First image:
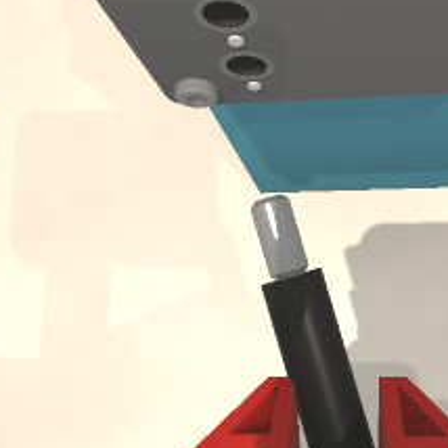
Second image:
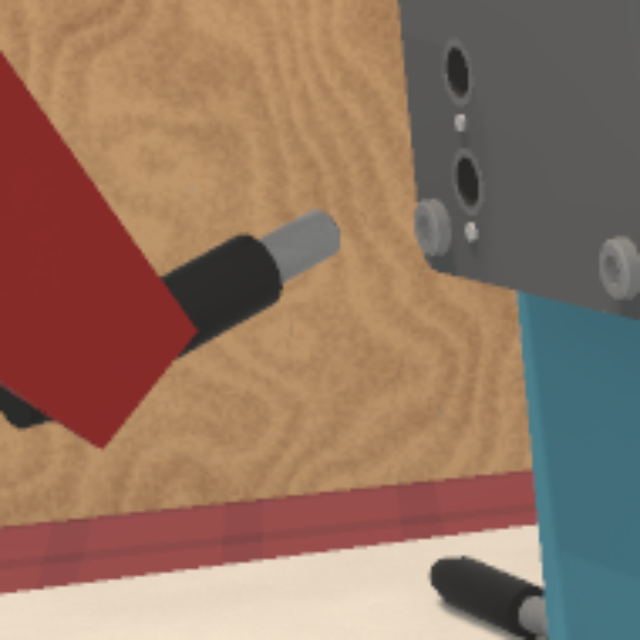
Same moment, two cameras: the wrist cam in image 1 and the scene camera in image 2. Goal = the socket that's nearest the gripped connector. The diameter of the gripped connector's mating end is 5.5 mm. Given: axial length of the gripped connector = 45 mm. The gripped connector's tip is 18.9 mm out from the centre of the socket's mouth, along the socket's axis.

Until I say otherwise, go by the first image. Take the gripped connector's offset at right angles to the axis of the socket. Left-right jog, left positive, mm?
3.4 mm

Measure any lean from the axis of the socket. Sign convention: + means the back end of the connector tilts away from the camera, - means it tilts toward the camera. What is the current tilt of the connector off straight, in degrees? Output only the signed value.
+11

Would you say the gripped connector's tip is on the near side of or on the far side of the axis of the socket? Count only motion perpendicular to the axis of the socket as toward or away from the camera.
far side

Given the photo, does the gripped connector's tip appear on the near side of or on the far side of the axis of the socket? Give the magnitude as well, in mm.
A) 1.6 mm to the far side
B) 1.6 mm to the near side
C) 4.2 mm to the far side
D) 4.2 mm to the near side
A

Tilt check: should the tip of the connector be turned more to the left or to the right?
right
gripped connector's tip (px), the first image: (268, 198)
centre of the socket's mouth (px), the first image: (246, 66)
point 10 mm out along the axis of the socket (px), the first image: (244, 132)
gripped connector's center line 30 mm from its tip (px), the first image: (331, 413)
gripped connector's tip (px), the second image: (328, 229)
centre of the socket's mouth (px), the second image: (467, 181)
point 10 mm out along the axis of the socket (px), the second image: (387, 194)
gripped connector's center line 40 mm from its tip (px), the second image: (48, 385)
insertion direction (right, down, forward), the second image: [0.88, -0.11, 0.46]
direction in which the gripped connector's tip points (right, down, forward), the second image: [0.67, -0.35, 0.65]
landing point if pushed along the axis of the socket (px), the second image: (481, 204)
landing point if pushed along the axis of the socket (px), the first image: (270, 72)

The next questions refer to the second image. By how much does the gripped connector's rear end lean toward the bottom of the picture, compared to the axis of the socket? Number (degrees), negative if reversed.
+16

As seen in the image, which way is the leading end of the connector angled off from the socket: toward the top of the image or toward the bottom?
top

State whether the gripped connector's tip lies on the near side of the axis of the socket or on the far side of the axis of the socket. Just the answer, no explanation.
near side

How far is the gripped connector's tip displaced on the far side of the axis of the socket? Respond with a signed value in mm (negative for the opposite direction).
-2.7
